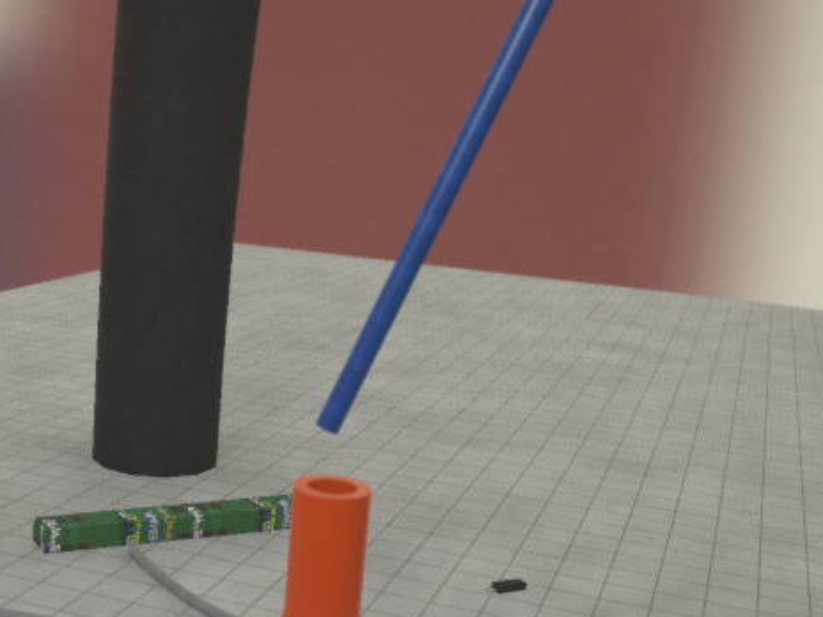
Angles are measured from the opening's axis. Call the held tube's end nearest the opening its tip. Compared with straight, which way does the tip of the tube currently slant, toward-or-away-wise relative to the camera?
Toward the camera

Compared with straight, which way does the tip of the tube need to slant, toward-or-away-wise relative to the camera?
Away from the camera

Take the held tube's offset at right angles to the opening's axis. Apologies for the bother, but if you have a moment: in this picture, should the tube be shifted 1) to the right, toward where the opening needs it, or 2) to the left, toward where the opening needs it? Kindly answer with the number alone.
1

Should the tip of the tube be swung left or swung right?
It should be swung right.

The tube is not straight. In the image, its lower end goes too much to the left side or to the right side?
left

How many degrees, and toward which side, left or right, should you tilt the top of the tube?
21 degrees, left

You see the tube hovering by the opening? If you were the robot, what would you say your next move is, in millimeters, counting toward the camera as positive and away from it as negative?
+9.5 mm

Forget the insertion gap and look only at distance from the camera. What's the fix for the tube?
Move it toward the camera.
